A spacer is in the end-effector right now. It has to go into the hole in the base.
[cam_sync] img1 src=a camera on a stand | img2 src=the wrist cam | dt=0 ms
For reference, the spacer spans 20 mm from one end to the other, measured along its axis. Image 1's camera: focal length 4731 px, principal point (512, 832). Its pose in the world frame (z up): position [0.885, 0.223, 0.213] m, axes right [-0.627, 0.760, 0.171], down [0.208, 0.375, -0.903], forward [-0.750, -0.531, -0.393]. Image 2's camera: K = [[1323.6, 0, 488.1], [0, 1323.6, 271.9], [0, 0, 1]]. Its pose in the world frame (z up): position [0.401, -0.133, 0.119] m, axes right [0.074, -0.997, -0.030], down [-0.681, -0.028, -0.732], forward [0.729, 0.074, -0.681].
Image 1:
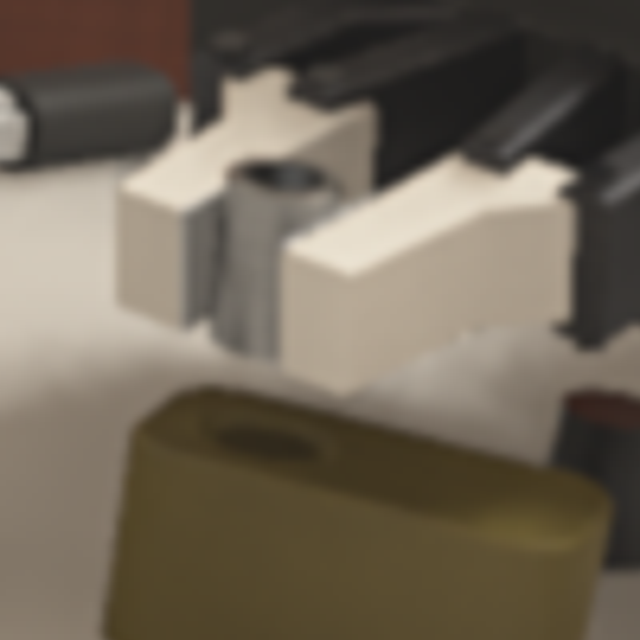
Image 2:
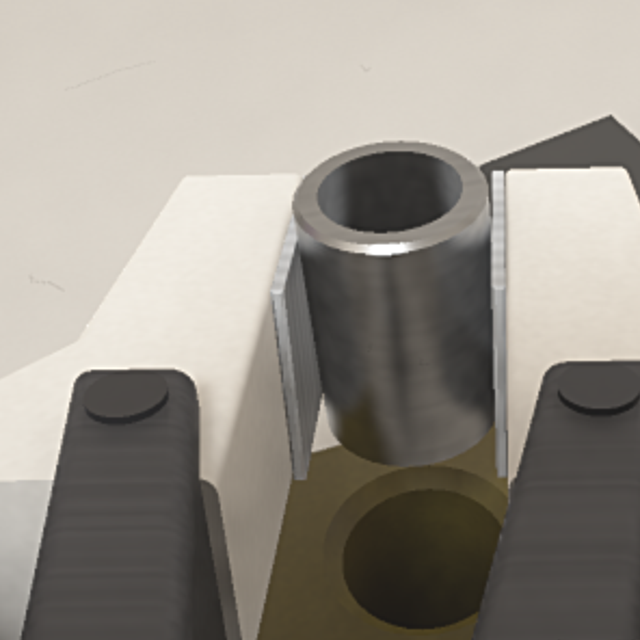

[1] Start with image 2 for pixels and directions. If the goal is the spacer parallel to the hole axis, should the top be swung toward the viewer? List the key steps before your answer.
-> Lower end at (413, 403)
20 mm back along its center line: (390, 195)
If it were straight, that would be at (393, 211)
The difference has a component of 17.4 px away from the viewer
At about 9.15 px/mm, that's 17.4 / 9.15 = 1.9 mm
Its top leans asin(1.9 / 20) = 5° that way, so its lower end points toward the viewer
=> yes

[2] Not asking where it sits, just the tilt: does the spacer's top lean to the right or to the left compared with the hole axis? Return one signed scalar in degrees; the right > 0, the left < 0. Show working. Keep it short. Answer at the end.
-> Lower end at (413, 403)
20 mm back along its center line: (390, 195)
If it were straight, that would be at (393, 211)
The difference has a component of 1.2 px to the left
At about 14.36 px/mm, that's 1.2 / 14.36 = 0.1 mm
Its top leans asin(0.1 / 20) = 0° that way
=> 0

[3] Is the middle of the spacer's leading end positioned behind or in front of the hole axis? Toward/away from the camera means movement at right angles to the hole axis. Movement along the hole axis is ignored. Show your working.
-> Image 2: lower end at (413, 403), hole at (424, 545)
Image 1: lower end at (265, 337), hole at (268, 436)
Let g be the gap along the axis, d the offset away from image 2's camera, and s the offset to the right in image 2
s ≈ 0.3 mm
In image 2 it looks 11.1 mm out along the axis: 0.58 g + 0.81 d = 11.1
In image 1 it looks 11.4 mm out along the axis: 0.95 g - 0.29 d + 0.15 s = 11.4
Solving: g = 13.2 mm, d = 4.2 mm
=> behind
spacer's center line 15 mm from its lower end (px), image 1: (278, 219)
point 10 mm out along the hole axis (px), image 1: (281, 357)
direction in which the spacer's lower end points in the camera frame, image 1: [-0.13, 0.87, 0.47]
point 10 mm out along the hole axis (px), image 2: (416, 470)
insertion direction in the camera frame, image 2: [0.03, 0.73, 0.68]
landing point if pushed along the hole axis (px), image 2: (423, 505)
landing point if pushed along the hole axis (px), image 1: (248, 442)
